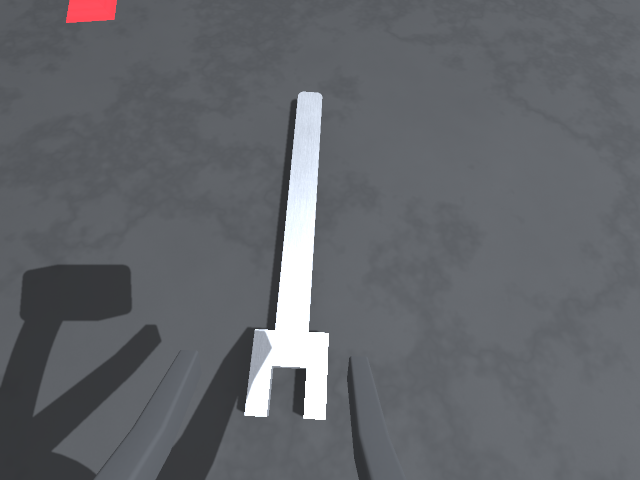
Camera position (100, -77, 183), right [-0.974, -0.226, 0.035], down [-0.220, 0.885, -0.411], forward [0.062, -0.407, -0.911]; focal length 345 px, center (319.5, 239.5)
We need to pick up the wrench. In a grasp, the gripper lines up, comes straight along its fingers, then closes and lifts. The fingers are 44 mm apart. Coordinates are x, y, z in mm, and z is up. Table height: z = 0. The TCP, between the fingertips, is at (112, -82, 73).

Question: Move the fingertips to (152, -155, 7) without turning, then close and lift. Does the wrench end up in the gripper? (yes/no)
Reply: no

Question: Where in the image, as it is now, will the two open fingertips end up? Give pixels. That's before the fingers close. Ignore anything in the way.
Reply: (212, 224) and (290, 227)
